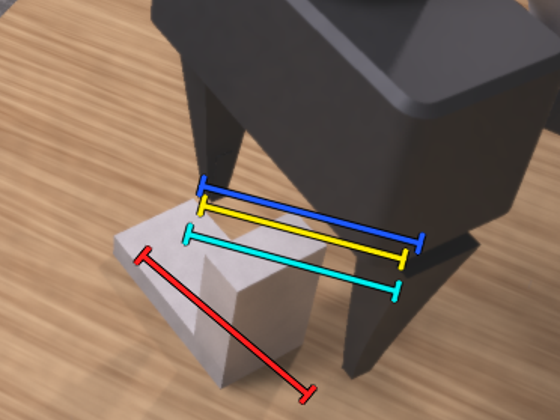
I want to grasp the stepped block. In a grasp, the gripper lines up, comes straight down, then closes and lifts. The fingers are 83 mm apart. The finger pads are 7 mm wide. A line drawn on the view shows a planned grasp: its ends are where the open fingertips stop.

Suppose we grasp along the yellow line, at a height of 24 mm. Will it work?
No.
